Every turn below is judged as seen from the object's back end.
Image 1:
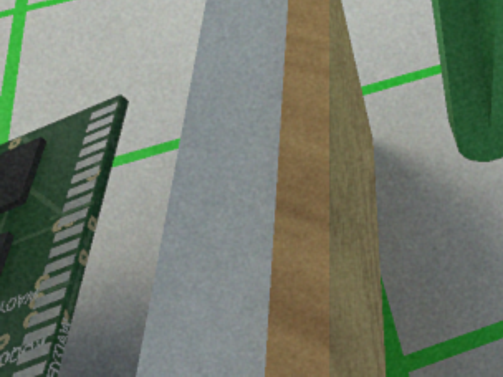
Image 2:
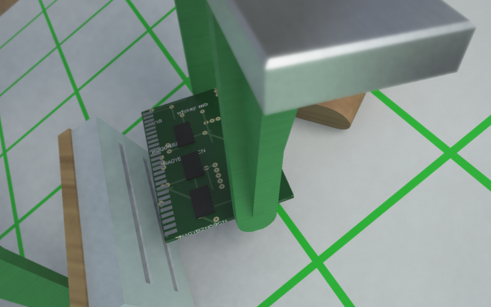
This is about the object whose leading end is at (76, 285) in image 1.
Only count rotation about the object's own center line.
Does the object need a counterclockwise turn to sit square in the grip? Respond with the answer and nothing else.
no
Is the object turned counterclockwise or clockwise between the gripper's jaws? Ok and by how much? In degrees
counterclockwise, 2°
